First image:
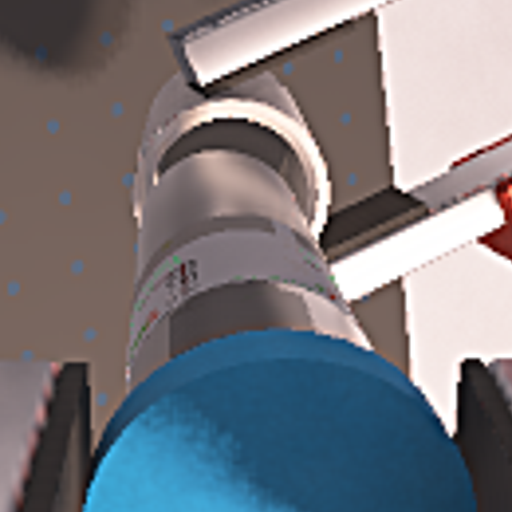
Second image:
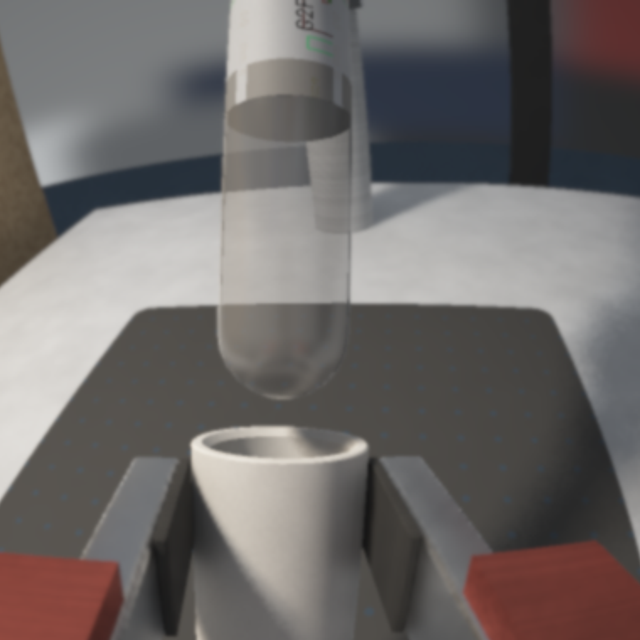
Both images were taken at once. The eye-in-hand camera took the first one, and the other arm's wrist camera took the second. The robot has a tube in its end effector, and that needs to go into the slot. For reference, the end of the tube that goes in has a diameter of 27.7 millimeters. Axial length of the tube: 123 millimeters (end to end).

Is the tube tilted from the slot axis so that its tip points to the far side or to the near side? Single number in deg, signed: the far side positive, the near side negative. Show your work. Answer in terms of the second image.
If it were straight, the tube would be seen about 84° from end-on
It's seen about 82° from end-on
Its rear end leans 84 - 82 = 2° to the near side, so its tip points to the far side
Answer: 2
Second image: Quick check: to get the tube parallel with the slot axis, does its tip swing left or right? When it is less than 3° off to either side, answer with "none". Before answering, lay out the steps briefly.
Tip at (281, 397)
50 mm back along its center line: (287, 167)
If it were straight, that would be at (282, 169)
The difference has a component of 4.8 px right
At about 4.62 px/mm, that's 4.8 / 4.62 = 1.0 mm
Its rear end leans asin(1.0 / 50) = 1° that way, so its tip points left
Answer: none
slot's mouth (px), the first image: (230, 196)
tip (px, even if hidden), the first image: (216, 213)
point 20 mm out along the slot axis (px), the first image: (234, 224)
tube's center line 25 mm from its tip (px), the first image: (223, 247)
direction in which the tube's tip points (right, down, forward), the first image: [-0.06, -0.24, 0.97]
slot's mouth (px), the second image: (280, 441)
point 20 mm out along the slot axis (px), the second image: (281, 345)
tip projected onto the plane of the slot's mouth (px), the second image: (280, 438)
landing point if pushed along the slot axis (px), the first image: (216, 201)
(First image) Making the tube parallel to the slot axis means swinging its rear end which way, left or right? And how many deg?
2° left
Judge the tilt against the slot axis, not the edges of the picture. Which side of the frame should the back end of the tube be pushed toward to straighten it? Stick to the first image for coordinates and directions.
Left
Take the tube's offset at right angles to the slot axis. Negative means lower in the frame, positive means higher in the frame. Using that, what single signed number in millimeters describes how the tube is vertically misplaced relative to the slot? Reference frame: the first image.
-0.9 mm
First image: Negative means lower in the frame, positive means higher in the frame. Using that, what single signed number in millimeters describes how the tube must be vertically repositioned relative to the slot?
+0.9 mm
